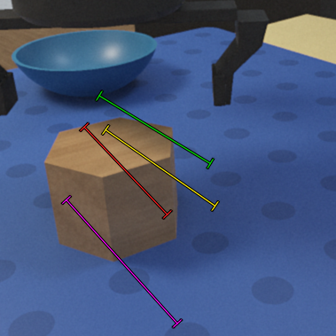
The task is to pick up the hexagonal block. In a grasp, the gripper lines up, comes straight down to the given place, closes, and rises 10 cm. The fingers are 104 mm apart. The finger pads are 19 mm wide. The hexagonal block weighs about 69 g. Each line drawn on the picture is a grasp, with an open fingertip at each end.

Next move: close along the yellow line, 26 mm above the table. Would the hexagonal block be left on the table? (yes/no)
no
